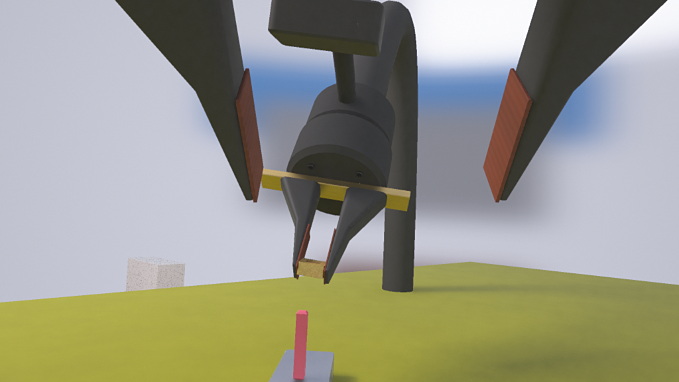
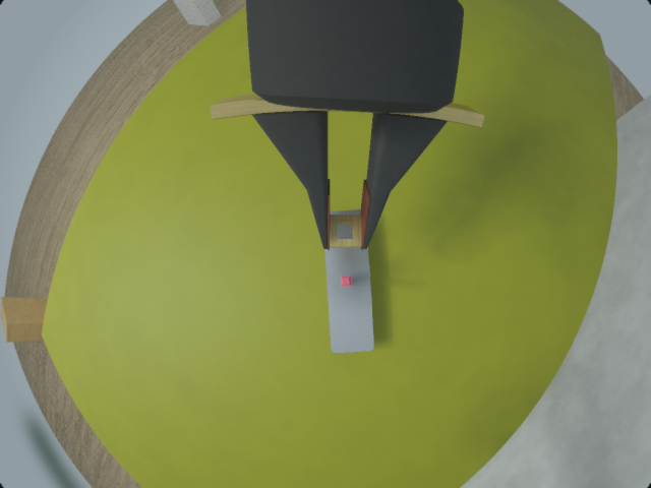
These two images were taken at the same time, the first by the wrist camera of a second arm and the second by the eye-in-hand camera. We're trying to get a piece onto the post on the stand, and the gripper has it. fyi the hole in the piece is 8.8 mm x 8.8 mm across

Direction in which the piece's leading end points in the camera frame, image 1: [-0.15, 0.99, 0.01]
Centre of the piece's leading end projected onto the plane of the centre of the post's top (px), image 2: (345, 237)

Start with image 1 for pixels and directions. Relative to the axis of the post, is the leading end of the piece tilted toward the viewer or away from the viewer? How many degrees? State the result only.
Away, 4°

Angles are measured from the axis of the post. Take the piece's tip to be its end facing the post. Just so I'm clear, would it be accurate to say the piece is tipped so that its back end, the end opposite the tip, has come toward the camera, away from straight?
Yes

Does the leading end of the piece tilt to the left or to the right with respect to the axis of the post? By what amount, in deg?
Left, 6°

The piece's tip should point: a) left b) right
b
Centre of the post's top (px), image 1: (302, 310)
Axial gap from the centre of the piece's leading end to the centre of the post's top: 17.3 mm
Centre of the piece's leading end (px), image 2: (344, 232)
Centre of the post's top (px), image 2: (345, 281)
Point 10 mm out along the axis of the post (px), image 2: (345, 281)
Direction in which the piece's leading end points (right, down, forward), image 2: [0.01, 0.09, 1.00]
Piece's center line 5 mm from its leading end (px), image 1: (312, 266)
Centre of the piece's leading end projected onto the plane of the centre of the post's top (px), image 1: (310, 302)
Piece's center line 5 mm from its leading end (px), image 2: (345, 231)
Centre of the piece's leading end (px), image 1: (311, 274)

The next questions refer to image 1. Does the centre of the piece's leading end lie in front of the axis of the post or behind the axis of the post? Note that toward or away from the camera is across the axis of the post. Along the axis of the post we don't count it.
Behind
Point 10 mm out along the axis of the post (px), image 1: (303, 293)

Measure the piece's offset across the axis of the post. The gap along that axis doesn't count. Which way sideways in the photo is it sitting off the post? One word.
right

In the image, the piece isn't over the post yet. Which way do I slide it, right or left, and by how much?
Left, 4.4 mm

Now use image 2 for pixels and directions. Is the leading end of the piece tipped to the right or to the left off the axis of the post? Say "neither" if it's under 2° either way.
Left
